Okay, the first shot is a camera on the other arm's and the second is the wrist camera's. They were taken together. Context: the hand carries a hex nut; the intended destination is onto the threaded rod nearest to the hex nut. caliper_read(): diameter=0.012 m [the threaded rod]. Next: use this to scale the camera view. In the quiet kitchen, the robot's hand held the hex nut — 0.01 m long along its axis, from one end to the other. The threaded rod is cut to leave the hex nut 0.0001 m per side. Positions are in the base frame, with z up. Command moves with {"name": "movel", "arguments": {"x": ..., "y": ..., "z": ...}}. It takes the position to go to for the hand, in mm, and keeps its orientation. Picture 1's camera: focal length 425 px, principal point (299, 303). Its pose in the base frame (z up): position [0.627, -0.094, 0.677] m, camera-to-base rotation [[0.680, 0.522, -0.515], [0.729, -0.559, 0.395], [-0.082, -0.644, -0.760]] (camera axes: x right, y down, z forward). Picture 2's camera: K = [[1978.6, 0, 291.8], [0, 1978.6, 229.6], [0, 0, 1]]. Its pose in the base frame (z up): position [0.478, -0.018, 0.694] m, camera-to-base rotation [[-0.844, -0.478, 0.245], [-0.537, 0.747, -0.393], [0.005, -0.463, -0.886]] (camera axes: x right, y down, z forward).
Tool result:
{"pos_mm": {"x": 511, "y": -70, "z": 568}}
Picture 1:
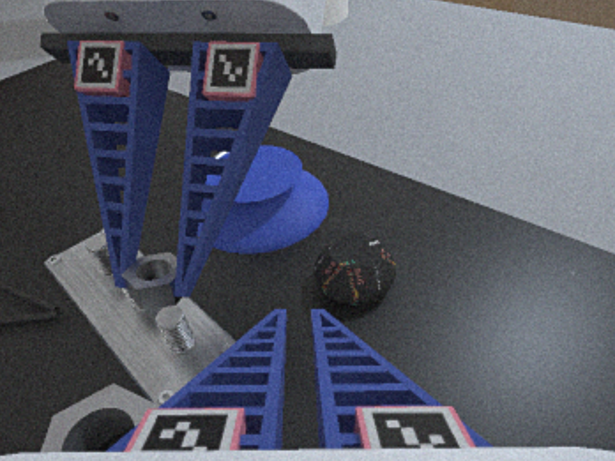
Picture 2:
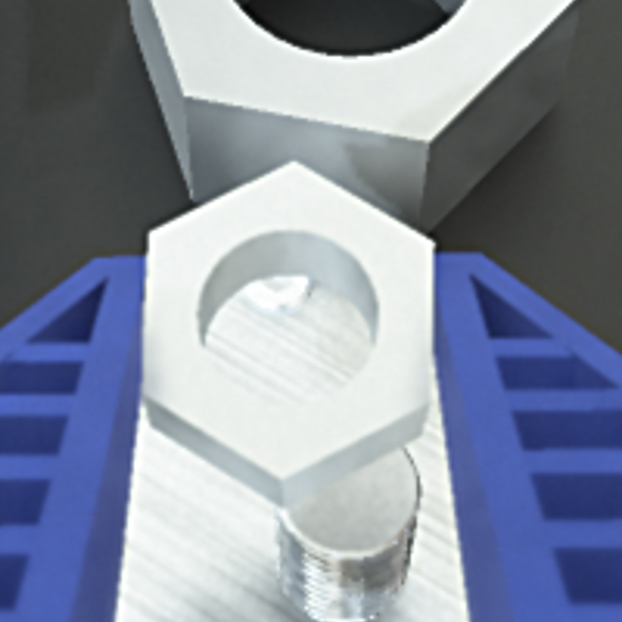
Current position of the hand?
{"x": 511, "y": -70, "z": 568}
